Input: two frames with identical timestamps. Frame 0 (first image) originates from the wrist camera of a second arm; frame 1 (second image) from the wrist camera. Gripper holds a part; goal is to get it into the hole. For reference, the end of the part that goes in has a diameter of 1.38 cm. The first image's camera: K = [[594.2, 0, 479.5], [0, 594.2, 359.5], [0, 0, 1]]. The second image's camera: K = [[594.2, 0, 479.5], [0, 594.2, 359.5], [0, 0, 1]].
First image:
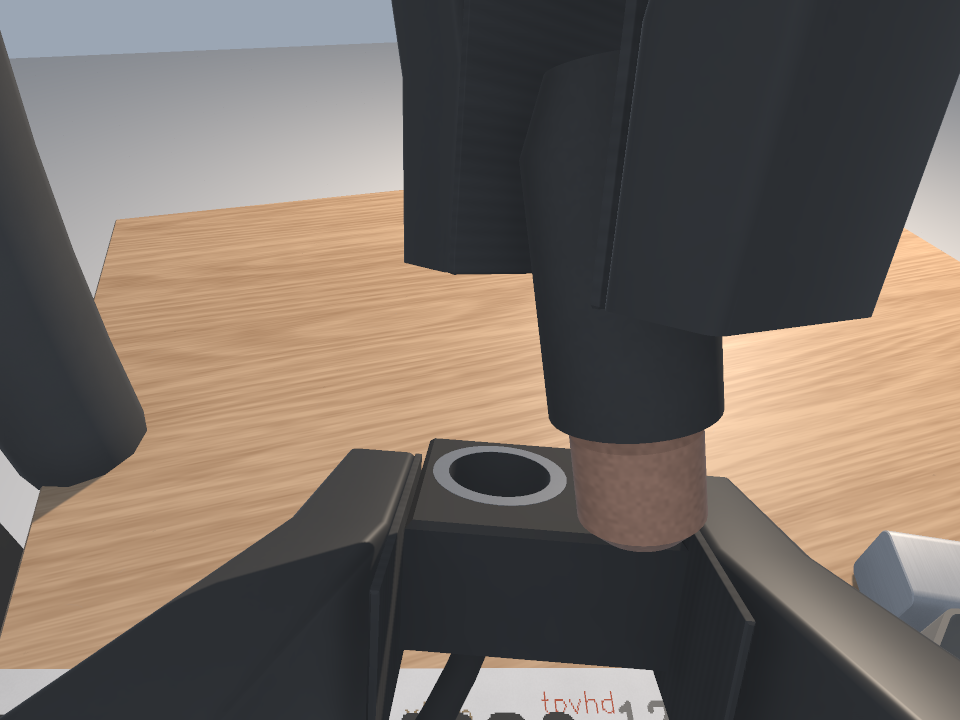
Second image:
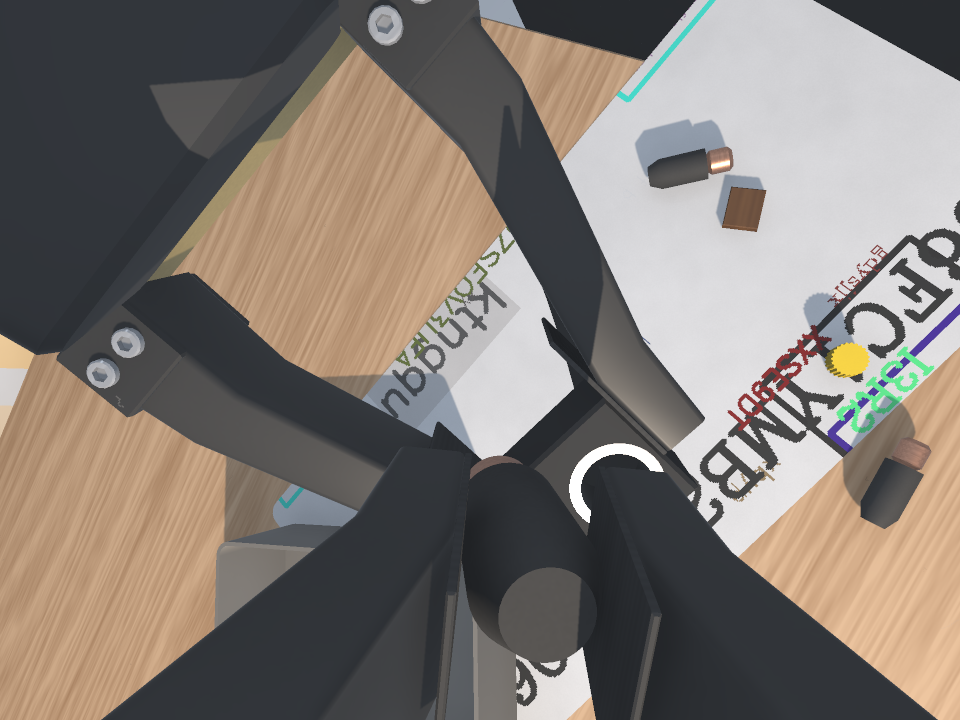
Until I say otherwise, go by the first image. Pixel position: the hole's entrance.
(499, 472)

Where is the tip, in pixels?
(641, 526)

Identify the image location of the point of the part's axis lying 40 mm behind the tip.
(613, 147)

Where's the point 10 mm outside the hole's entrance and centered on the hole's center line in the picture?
(505, 406)

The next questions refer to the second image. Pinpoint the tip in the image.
(497, 487)

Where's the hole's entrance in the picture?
(617, 487)

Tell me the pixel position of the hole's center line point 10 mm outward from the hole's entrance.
(627, 513)

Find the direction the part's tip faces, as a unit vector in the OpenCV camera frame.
[-0.09, -0.10, 0.99]

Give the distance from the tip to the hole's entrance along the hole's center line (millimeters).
3.5 mm

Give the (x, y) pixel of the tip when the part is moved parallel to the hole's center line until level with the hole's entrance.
(497, 479)

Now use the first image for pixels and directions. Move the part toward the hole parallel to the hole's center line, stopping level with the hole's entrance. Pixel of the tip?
(637, 553)

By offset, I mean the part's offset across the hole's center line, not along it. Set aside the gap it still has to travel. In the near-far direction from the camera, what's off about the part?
It's too near the camera.

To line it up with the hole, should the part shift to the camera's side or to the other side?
the other side

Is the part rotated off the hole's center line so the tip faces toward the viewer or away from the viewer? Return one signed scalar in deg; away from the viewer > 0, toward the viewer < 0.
+3

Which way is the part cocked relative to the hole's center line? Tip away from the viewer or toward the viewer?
Away

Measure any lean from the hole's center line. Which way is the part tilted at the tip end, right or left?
Right
